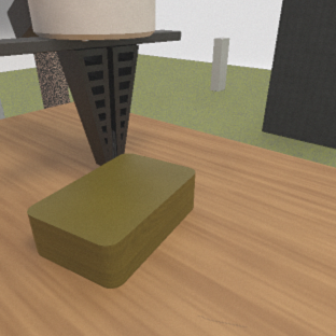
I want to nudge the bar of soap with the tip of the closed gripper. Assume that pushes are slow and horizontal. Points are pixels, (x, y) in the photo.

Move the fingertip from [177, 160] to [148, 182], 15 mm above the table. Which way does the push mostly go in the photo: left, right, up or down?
left

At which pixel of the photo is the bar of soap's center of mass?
[121, 207]

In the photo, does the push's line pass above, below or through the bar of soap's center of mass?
Through it

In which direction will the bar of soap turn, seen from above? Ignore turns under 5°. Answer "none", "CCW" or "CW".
none
